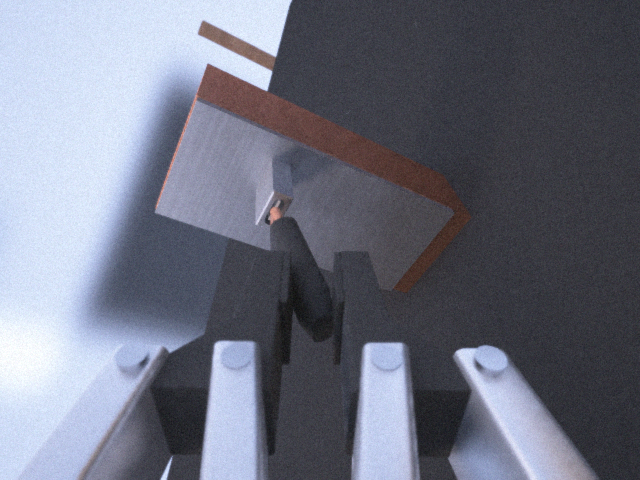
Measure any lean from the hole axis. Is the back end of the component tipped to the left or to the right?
right
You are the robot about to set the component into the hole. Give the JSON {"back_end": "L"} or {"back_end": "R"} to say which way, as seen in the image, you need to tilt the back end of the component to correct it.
{"back_end": "L"}
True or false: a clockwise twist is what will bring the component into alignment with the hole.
True
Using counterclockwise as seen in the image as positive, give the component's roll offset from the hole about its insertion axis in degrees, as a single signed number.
27
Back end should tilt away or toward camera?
toward
